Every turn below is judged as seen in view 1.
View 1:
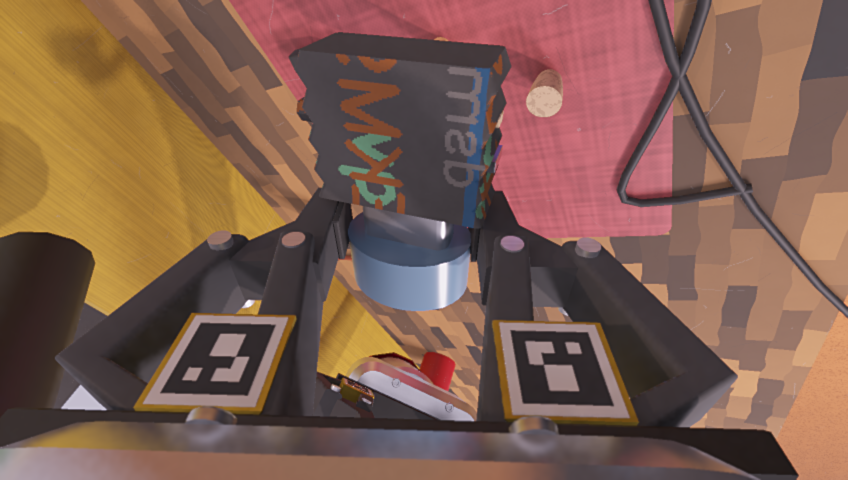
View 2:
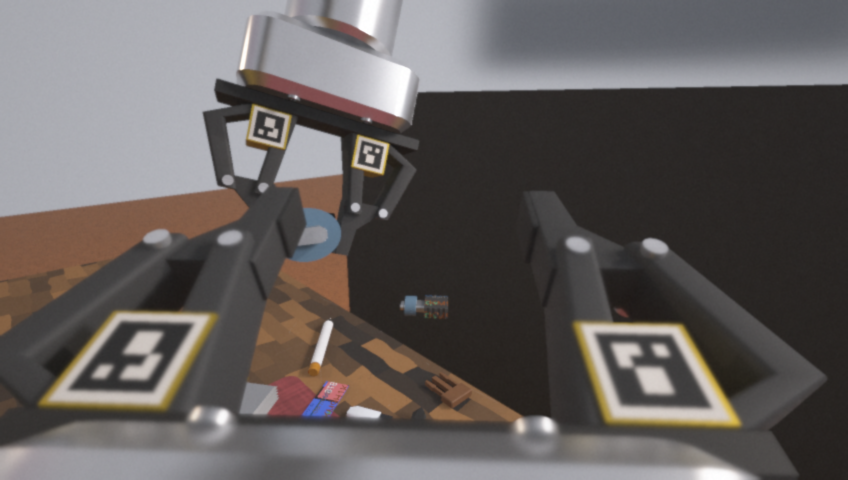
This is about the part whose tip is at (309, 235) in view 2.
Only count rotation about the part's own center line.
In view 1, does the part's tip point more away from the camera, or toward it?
away

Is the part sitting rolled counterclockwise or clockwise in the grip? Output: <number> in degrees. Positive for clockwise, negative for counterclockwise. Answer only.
17
